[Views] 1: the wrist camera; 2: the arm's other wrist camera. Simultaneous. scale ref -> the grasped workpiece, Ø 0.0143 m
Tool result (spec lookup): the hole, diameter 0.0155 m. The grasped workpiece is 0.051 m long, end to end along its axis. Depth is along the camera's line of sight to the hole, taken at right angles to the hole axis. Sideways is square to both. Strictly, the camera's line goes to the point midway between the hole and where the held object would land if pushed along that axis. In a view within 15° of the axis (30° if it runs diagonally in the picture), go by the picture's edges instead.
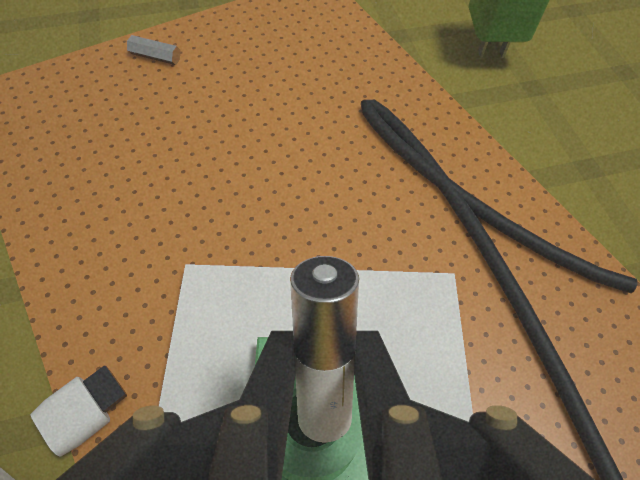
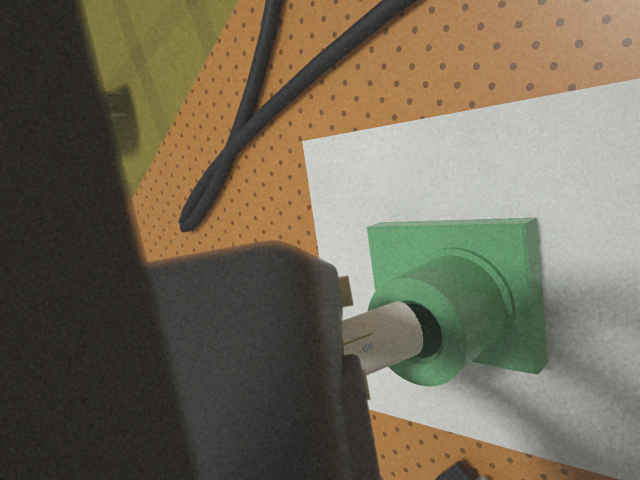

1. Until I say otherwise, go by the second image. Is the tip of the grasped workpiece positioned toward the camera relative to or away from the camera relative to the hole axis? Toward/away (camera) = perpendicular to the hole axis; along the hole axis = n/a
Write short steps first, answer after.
Tip at (406, 327), hole at (413, 332)
Gap along the axis ≈ 4.9 mm
Pushed straight in, it lands at (416, 321)
Its miss has a component of 8.8 px toward the camera
Scale that way ≈ 2.96 px/mm
Offset = 8.8 / 2.96 = 3.0 mm
=> toward

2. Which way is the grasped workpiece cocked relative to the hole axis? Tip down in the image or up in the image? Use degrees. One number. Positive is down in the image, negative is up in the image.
10

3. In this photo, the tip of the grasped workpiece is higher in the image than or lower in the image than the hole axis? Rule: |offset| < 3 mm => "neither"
neither

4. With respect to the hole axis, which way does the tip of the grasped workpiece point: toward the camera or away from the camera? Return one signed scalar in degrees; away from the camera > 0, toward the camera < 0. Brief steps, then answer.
If it were straight, the grasped workpiece would be seen about 39° from end-on
It's seen about 59° from end-on
Its back end leans 59 - 39 = 20° away from the camera, so its tip points toward the camera
=> -20

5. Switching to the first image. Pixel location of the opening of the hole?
(312, 416)

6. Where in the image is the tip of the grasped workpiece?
(324, 418)

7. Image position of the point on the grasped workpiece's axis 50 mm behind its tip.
(324, 276)

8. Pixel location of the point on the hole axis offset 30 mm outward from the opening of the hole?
(314, 389)

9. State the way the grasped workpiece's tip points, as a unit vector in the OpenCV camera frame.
[0.00, 0.80, 0.59]

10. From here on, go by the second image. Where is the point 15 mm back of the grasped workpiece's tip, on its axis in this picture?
(357, 346)

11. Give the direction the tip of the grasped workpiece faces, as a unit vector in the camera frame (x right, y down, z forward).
[0.88, -0.23, 0.42]

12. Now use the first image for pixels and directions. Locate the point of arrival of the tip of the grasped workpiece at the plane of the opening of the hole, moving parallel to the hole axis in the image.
(324, 421)
